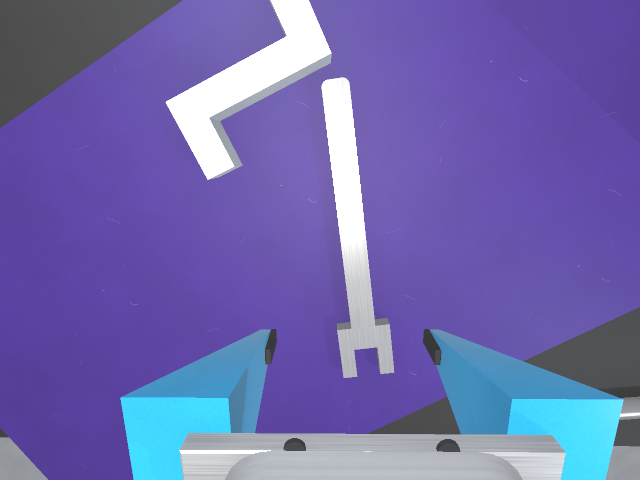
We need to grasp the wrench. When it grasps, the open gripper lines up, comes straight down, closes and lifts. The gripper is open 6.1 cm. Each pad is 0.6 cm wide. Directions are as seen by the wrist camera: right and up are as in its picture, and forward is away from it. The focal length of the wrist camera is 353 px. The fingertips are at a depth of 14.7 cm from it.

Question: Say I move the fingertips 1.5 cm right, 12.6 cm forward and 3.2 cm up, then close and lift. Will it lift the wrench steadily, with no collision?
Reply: Yes

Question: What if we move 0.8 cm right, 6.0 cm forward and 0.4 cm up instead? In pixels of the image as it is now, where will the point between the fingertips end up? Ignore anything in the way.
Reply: [354, 301]

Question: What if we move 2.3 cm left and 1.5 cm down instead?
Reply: [294, 371]

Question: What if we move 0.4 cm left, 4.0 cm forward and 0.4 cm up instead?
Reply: [335, 306]

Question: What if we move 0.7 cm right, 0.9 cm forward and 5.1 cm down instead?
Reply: [362, 445]
